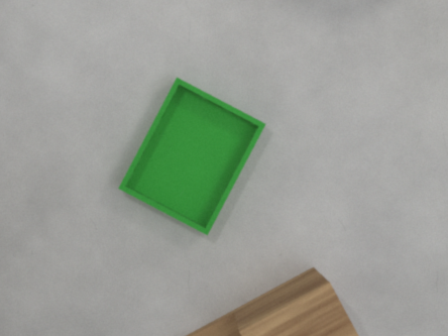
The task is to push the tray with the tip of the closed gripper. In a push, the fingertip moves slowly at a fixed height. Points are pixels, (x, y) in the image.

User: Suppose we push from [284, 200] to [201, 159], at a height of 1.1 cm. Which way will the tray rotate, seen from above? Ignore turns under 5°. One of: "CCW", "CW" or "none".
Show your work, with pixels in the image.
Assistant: In the image, it goes mostly left.
The center of mass is at [192, 156].
The push's line passes through the center of mass.
Pushing left, through the center of mass, slides it with almost no turn.
Answer: none
